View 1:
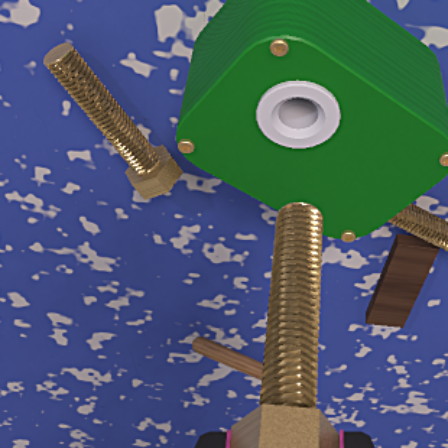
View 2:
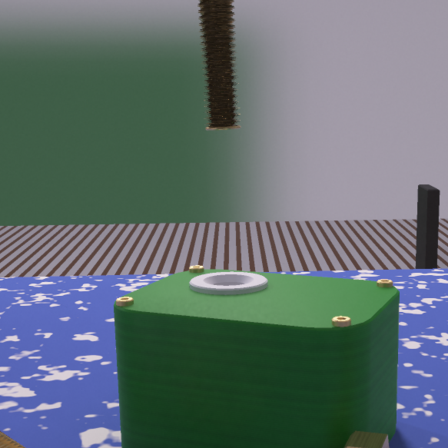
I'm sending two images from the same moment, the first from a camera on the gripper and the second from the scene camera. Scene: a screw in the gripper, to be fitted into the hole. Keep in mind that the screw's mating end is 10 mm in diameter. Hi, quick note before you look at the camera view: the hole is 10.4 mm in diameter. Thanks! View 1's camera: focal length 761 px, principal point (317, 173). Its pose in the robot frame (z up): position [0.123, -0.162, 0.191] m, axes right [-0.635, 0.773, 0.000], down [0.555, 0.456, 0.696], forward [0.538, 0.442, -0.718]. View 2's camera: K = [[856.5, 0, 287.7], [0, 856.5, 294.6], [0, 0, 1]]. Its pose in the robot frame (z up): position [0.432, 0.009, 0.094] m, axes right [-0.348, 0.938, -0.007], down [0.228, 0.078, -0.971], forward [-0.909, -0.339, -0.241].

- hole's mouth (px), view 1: (298, 118)
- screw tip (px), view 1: (299, 217)
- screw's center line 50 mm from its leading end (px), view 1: (285, 439)
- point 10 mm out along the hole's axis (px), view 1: (297, 144)
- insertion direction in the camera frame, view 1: [0.00, -0.70, 0.72]
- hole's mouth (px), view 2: (228, 279)
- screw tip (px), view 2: (223, 129)
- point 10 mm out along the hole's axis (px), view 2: (227, 244)
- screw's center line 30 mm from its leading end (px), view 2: (216, 13)
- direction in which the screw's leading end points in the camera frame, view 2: [0.04, 0.97, 0.23]
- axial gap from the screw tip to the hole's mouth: 40.3 mm
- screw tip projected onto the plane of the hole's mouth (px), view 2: (226, 274)
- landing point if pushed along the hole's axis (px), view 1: (302, 97)
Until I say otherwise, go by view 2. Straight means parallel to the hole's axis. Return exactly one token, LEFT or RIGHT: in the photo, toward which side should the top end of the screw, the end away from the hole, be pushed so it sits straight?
RIGHT
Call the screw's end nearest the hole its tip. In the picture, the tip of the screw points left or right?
right
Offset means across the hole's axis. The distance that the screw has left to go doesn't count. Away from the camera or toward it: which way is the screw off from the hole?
away
